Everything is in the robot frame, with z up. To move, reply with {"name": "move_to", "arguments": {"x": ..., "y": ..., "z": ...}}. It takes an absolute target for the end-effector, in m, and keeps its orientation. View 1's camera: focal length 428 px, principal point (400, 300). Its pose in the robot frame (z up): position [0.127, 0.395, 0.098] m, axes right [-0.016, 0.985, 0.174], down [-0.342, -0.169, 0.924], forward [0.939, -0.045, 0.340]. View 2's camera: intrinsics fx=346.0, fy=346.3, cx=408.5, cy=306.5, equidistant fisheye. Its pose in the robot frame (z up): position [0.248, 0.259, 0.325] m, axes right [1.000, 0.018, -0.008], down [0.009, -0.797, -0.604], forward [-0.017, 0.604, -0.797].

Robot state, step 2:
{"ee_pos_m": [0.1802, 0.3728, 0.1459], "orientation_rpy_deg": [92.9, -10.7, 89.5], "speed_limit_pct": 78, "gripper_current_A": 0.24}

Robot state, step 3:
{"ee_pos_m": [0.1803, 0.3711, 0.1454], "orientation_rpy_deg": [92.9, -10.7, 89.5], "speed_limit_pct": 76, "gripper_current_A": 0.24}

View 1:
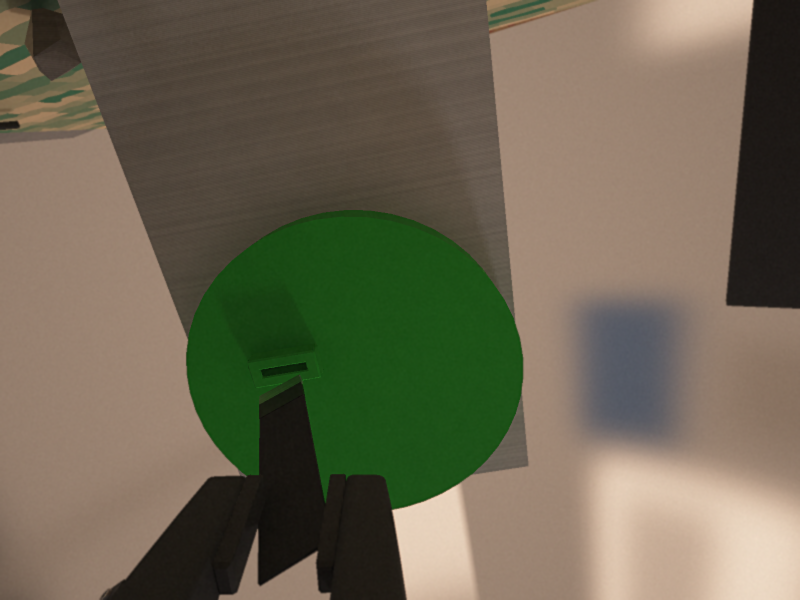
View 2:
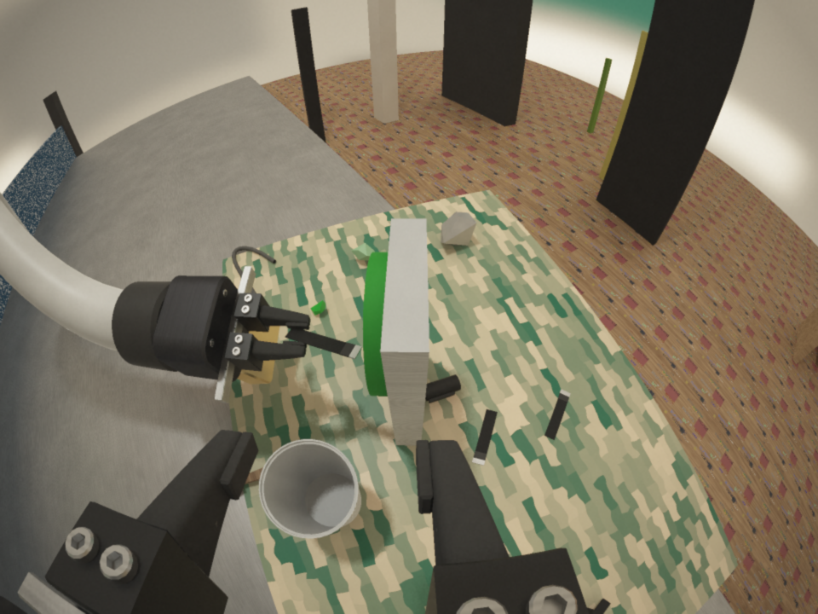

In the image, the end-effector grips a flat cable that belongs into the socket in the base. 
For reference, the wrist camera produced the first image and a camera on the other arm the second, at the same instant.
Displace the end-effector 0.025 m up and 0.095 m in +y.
{"name": "move_to", "arguments": {"x": 0.1803, "y": 0.4661, "z": 0.1704}}
